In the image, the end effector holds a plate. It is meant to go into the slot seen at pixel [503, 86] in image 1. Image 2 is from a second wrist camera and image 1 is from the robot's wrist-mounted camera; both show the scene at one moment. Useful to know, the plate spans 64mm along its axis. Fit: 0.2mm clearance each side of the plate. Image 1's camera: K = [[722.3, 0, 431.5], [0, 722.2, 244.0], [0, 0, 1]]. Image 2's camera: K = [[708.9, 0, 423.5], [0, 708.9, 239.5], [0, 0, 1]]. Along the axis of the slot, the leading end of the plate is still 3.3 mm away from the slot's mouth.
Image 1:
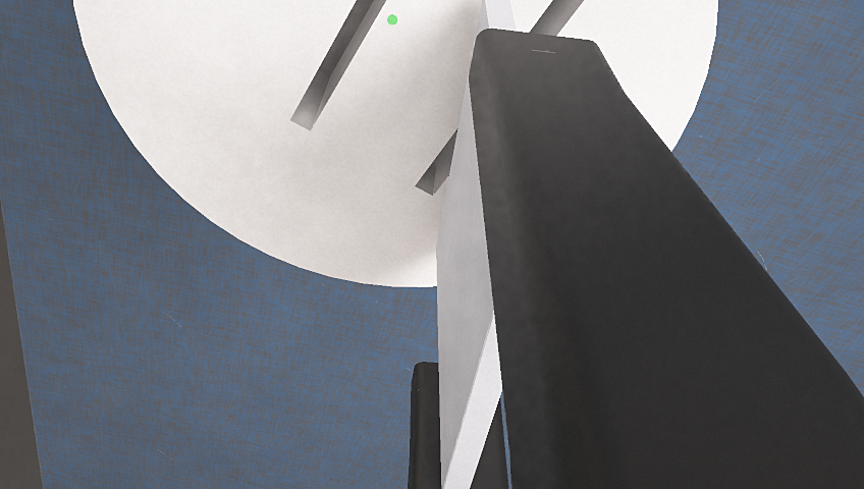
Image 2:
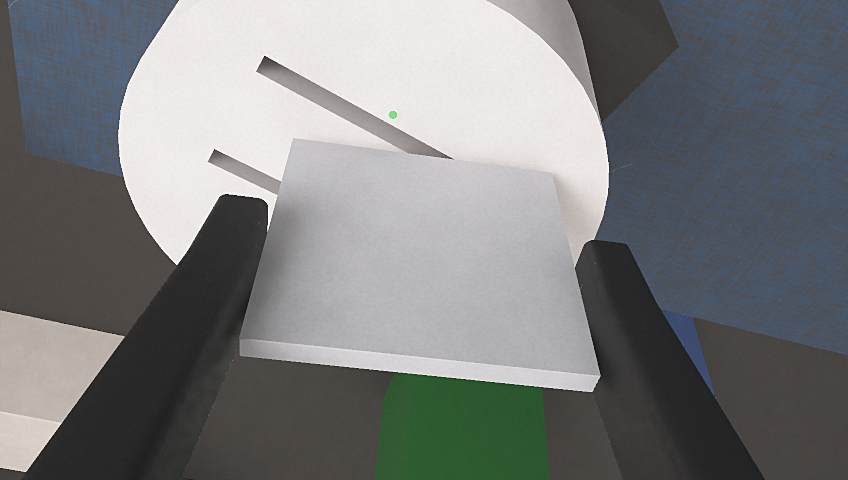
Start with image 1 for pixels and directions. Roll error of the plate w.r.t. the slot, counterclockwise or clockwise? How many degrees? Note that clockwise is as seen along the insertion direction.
Counterclockwise, 24°
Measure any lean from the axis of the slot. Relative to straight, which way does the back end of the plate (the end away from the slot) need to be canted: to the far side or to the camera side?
Camera side
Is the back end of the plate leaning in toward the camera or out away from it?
away
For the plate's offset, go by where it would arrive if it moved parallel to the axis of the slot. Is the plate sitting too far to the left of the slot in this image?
Yes
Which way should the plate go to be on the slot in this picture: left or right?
right
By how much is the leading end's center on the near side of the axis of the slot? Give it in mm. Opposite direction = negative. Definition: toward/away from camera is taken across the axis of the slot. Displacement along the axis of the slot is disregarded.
-10.0
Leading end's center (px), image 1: (467, 136)
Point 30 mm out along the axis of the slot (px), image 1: (505, 168)
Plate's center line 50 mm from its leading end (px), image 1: (482, 314)
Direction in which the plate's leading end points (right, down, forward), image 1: [-0.01, -0.68, 0.73]
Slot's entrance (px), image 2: (381, 129)
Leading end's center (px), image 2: (423, 162)
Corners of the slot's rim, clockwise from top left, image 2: (264, 55), (494, 181), (483, 193), (255, 71)
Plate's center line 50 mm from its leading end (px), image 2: (422, 309)
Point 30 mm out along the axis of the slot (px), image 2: (369, 212)
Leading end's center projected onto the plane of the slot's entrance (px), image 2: (423, 154)
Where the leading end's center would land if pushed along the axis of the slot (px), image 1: (467, 128)
